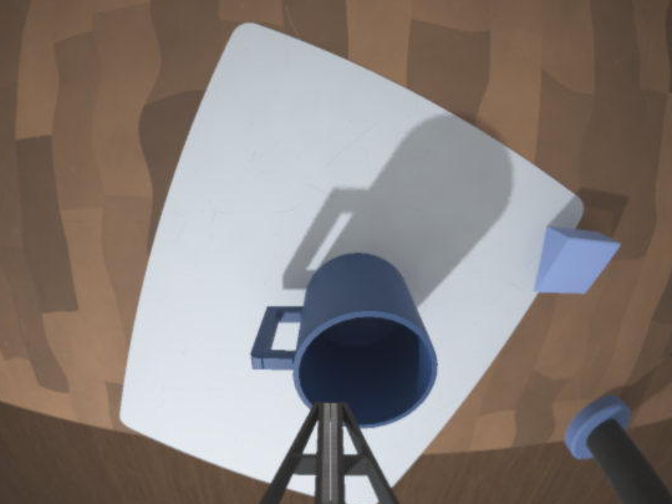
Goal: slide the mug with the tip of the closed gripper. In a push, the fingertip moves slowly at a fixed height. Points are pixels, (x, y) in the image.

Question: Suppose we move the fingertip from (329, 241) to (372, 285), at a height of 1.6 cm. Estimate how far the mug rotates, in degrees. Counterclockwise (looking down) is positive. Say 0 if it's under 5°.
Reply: -31
